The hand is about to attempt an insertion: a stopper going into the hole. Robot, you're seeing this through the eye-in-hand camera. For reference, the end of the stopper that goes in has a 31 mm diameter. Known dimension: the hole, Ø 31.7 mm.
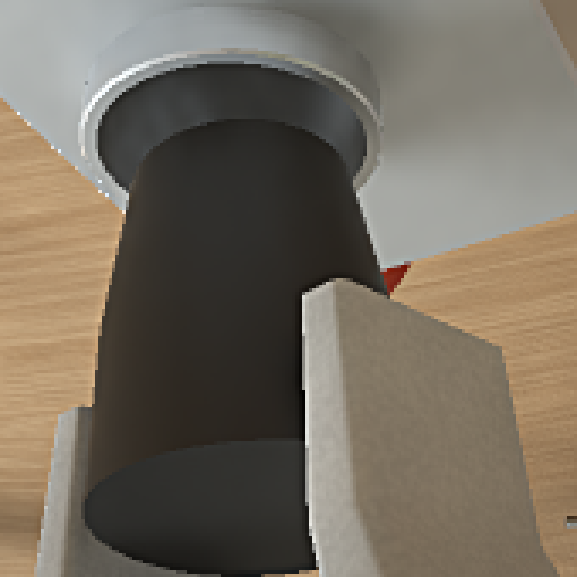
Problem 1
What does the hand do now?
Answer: Tilt the stopper's back end 3° to the left and 5° away from the viewer, pivoting on its leading end. Move the stopper 1.3 mm to the left and 1.7 mm toward the viewer. Then push it straight in.
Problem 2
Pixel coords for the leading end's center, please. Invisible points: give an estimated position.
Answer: (241, 192)
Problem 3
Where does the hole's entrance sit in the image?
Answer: (231, 150)
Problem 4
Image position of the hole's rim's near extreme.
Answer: (232, 62)
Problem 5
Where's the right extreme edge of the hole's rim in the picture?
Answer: (366, 152)
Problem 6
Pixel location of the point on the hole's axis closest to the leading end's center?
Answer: (230, 183)
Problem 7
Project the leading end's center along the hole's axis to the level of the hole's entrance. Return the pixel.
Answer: (242, 159)
